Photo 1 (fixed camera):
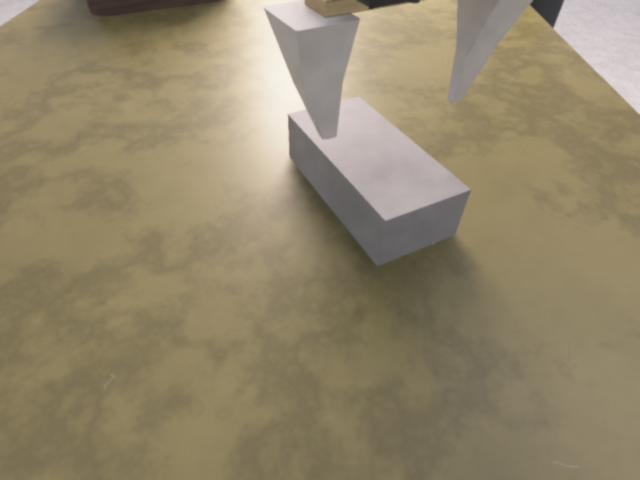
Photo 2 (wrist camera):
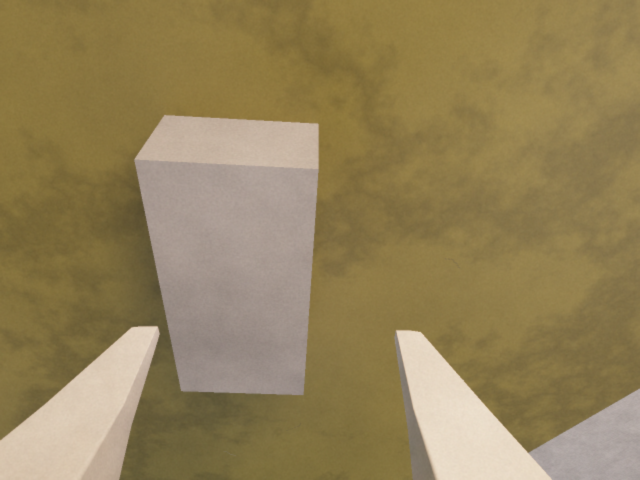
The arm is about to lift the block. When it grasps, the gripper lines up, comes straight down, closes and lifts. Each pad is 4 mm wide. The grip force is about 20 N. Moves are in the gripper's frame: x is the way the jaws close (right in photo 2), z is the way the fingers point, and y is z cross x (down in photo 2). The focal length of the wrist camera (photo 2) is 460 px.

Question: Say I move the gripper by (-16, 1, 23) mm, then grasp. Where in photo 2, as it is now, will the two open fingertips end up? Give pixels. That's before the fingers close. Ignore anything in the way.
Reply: (132, 283) and (343, 287)

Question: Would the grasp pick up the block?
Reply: Yes.
